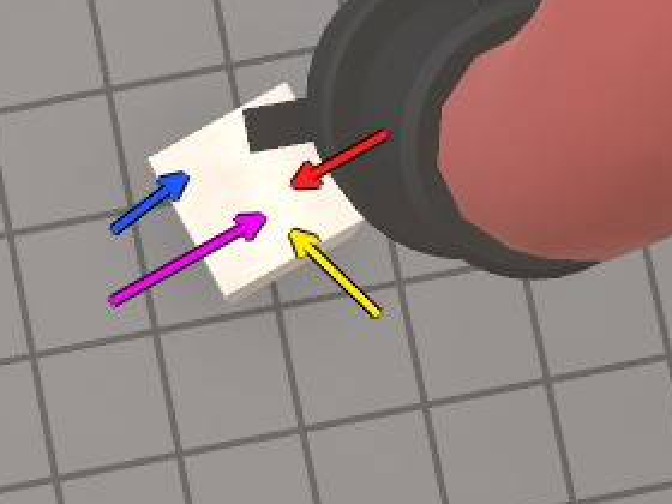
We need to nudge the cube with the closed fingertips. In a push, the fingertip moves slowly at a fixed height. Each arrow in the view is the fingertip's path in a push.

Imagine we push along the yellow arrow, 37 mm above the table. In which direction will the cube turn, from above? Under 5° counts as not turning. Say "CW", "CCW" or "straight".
straight
